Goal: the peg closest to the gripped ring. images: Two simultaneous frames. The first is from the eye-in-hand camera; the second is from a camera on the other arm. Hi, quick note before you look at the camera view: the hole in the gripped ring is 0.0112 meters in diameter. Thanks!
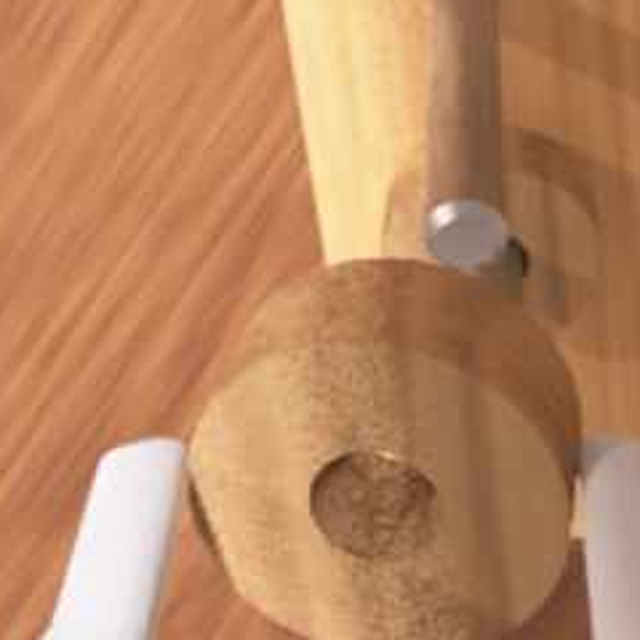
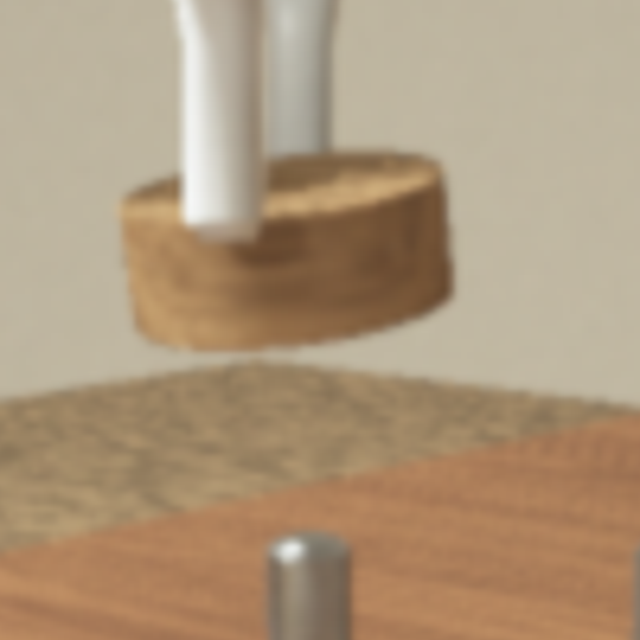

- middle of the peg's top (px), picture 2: (308, 538)
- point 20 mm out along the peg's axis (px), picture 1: (465, 374)

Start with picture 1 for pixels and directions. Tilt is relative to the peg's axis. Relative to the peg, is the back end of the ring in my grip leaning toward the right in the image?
No

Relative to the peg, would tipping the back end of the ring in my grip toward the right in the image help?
Yes
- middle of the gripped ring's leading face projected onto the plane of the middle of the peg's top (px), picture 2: (297, 550)
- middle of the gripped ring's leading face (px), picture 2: (294, 306)
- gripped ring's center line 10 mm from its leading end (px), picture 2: (283, 208)
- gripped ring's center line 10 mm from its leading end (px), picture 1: (381, 487)
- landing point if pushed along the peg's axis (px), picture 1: (413, 241)
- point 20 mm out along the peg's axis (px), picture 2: (306, 346)
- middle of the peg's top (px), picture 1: (465, 242)
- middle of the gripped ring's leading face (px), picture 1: (404, 409)

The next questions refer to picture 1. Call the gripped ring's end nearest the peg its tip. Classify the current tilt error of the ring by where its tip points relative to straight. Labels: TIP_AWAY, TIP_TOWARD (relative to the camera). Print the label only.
TIP_AWAY

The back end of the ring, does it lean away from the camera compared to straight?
No

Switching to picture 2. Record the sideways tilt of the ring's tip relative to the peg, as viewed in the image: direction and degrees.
Right, 5.9°
